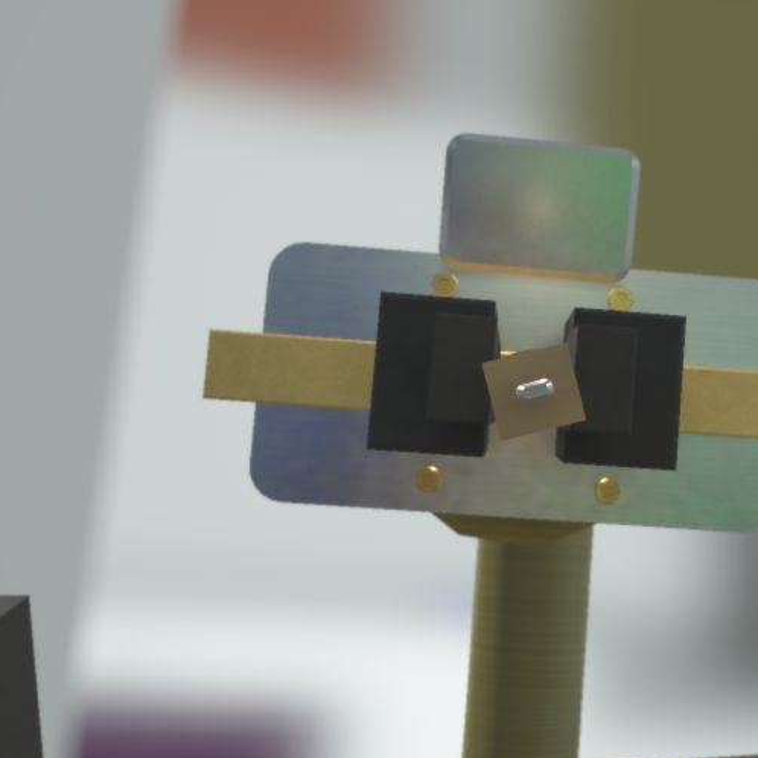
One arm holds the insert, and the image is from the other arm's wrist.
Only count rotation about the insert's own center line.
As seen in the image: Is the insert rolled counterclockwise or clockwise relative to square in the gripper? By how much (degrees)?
Counterclockwise, 18°

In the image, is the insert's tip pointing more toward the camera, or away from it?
Toward

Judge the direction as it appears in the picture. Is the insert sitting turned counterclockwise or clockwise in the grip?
Counterclockwise

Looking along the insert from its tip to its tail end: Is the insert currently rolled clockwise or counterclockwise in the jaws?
Counterclockwise
